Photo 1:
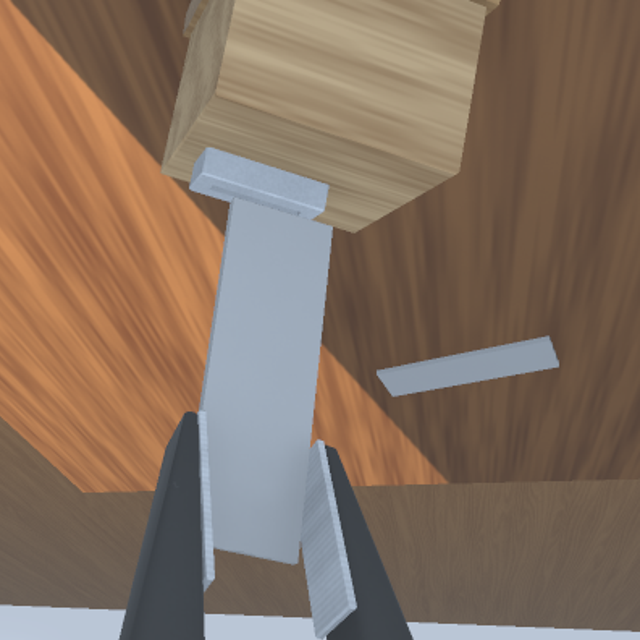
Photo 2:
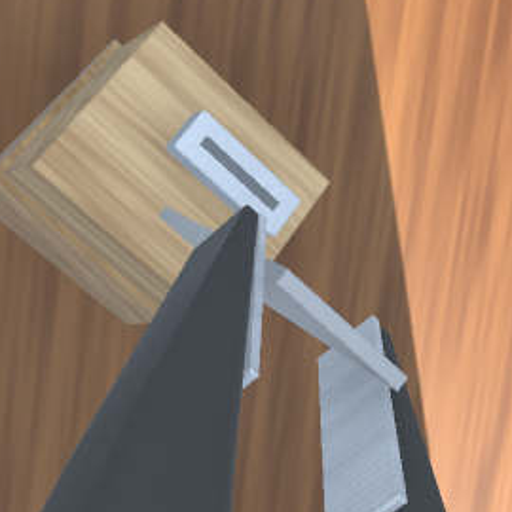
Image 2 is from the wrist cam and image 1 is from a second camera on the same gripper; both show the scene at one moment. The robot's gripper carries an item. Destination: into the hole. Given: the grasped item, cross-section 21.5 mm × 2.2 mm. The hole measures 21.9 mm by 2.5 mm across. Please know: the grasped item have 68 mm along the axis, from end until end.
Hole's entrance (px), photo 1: x=255, y=200
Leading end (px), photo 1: x=281, y=213
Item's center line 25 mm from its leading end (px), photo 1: x=267, y=328
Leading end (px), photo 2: x=202, y=246
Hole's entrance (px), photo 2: x=240, y=174
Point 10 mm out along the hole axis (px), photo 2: x=260, y=171
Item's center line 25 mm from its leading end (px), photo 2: x=240, y=269
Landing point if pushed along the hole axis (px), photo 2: x=185, y=245
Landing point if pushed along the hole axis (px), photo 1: x=290, y=169
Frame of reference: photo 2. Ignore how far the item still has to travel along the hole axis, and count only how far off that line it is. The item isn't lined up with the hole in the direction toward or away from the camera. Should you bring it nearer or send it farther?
Farther
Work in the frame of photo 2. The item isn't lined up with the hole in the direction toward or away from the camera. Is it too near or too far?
Too near
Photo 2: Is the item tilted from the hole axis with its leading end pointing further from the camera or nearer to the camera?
Further
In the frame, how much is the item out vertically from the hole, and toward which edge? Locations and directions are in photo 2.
14.4 mm, toward the bottom edge
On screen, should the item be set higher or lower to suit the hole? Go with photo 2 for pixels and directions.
higher
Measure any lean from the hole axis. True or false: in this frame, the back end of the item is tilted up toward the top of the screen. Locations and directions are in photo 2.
False
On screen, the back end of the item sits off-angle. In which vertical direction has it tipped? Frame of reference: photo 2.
Down
